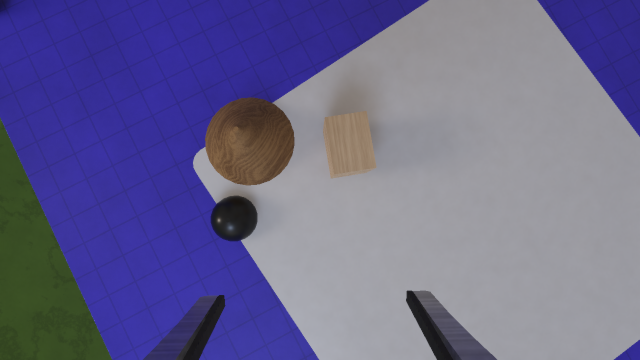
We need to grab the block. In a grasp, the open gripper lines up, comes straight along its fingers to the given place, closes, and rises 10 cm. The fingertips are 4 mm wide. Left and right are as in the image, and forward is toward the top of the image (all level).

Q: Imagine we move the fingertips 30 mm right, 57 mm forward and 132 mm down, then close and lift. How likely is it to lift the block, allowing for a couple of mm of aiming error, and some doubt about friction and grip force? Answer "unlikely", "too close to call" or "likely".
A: too close to call

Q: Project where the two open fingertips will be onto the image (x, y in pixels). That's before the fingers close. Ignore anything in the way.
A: (313, 172) and (387, 171)

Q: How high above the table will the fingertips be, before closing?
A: 24 mm
